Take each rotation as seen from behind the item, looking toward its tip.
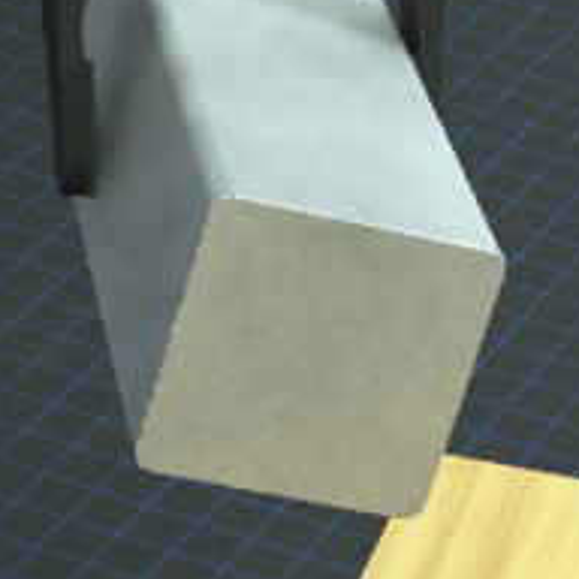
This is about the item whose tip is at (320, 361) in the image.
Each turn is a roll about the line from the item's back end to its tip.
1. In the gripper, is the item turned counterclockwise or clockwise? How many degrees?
14.9° counterclockwise
